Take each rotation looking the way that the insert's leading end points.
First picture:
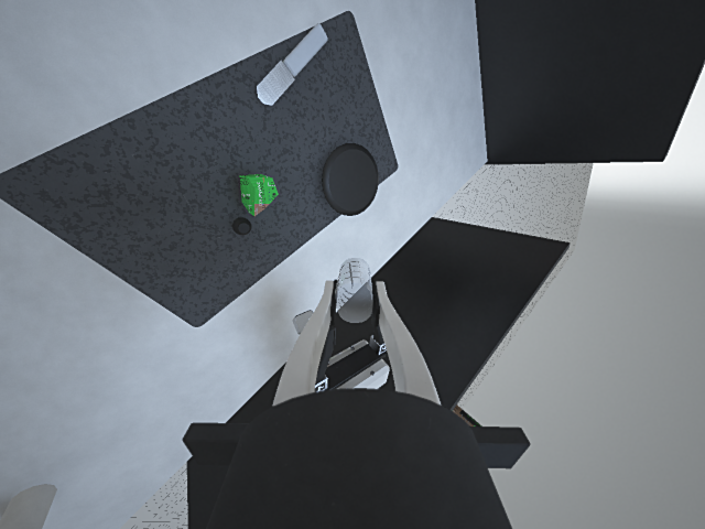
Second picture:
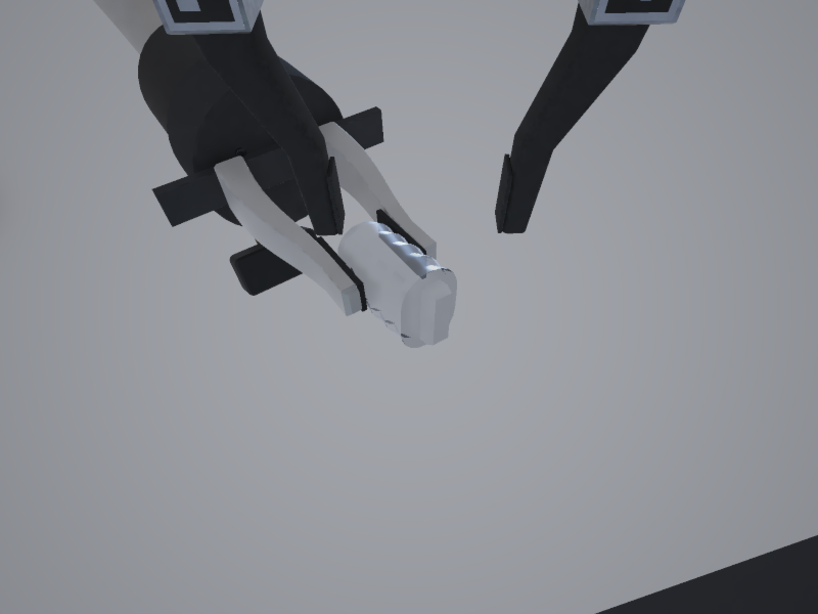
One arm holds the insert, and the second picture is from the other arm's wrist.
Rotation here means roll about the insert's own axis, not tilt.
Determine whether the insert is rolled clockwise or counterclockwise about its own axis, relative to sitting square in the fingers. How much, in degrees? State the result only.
counterclockwise, 9 degrees
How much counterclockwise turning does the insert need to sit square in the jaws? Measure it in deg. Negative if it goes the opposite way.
-9
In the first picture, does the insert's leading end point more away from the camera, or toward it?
away
